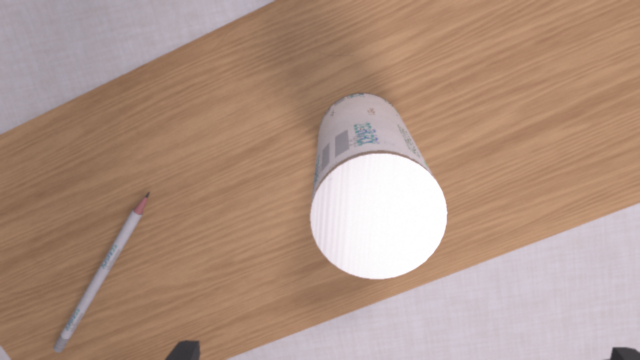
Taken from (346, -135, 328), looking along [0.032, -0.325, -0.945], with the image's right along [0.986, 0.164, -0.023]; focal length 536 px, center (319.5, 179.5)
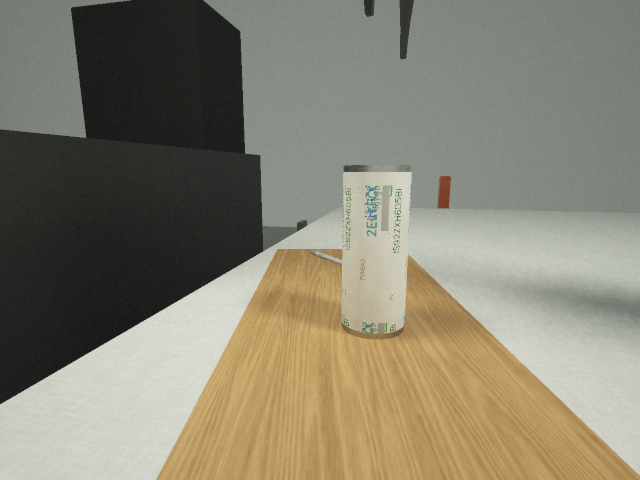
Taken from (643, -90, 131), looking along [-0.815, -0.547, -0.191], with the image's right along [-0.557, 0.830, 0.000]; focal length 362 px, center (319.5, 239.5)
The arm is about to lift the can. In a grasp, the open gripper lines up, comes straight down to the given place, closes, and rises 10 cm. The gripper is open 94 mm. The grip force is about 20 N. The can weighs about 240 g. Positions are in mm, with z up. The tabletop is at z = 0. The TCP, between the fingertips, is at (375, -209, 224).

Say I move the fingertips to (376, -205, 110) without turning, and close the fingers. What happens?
It's held firmly, and lifts cleanly.
